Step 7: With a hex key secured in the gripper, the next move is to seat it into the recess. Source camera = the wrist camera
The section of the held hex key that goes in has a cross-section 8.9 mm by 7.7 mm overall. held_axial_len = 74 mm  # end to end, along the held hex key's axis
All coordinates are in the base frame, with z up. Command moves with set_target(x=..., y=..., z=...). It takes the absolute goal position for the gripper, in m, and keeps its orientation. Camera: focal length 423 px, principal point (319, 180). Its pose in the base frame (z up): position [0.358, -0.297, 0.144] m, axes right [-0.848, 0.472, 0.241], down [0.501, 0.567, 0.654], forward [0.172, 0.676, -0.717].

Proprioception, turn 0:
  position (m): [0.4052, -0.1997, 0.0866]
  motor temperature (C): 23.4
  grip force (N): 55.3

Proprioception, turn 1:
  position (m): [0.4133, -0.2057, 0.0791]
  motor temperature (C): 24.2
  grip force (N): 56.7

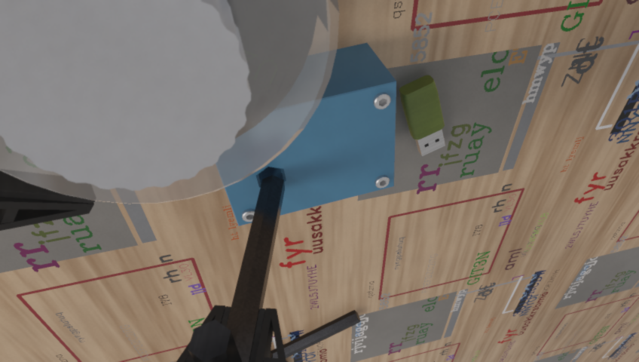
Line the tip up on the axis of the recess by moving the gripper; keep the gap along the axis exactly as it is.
set_target(x=0.4132, y=-0.2073, z=0.0791)
